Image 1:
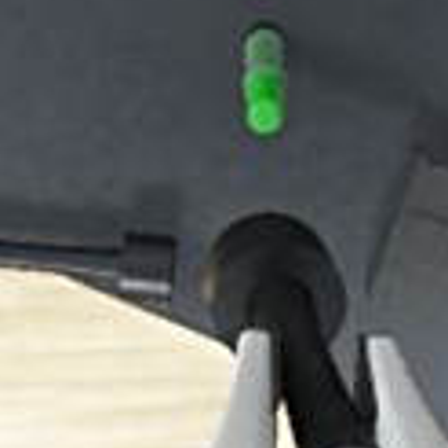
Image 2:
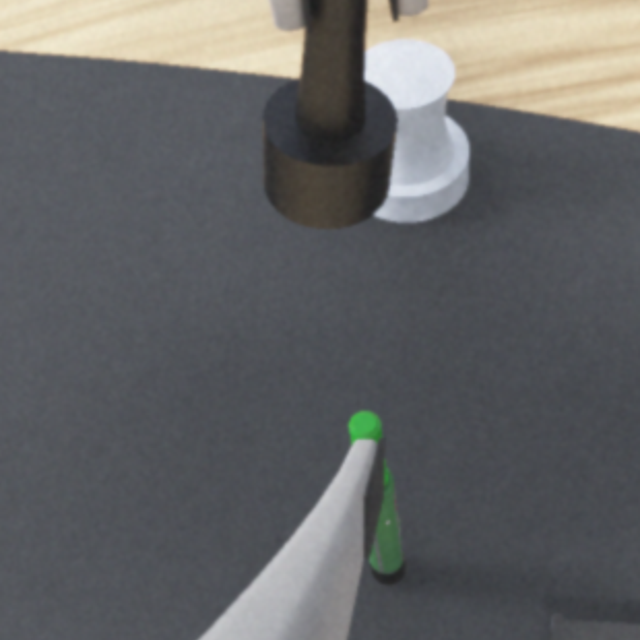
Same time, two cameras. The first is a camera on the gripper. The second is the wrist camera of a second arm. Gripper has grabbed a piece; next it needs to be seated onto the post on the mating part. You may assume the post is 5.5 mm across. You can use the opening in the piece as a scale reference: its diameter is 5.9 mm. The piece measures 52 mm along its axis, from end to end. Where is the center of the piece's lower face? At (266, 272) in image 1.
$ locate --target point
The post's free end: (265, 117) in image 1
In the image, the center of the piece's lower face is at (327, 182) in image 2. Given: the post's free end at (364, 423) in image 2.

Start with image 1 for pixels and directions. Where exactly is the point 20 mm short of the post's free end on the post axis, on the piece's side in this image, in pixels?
(266, 148)

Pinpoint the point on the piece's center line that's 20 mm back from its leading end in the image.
(291, 338)

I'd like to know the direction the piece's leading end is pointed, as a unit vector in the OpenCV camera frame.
[-0.10, -0.38, 0.92]

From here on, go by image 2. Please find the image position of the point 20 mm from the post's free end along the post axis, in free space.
(354, 361)

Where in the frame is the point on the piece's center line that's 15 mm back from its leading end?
(331, 92)

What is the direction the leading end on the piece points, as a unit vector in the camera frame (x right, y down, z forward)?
[-0.13, 0.48, 0.86]

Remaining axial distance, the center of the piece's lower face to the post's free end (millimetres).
66 mm

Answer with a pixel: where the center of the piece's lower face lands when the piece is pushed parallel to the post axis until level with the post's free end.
(366, 439)

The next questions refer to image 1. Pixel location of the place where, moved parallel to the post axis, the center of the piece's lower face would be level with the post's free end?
(264, 136)

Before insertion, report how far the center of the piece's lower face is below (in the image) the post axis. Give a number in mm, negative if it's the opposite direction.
3

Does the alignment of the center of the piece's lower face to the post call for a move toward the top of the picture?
Yes

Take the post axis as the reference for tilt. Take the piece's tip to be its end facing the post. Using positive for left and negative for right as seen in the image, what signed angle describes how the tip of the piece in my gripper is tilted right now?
8°

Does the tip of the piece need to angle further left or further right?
Further right

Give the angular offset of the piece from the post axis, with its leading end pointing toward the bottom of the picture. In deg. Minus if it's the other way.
0

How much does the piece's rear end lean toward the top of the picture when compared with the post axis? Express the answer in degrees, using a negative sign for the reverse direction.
0
